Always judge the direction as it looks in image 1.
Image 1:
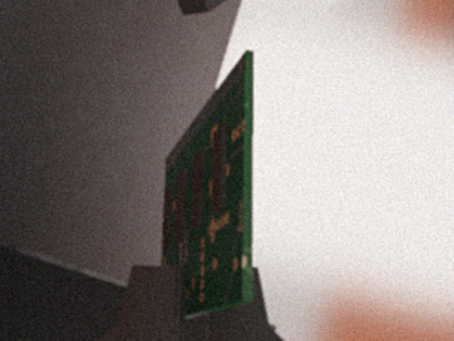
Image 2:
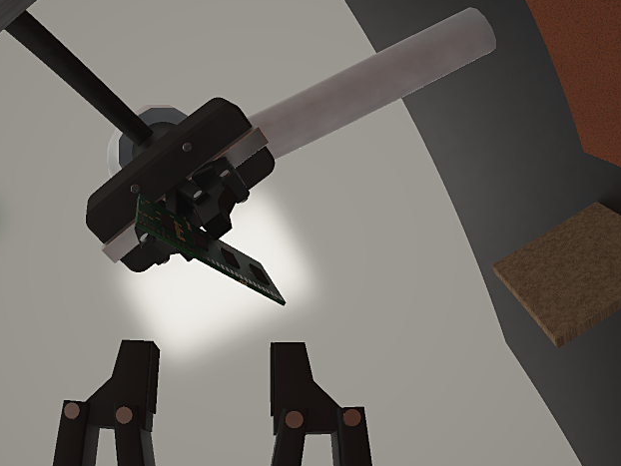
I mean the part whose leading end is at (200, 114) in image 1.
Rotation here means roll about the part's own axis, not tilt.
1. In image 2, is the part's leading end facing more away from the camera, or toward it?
toward
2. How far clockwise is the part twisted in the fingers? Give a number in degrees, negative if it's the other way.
20
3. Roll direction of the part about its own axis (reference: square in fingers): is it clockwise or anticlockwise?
clockwise
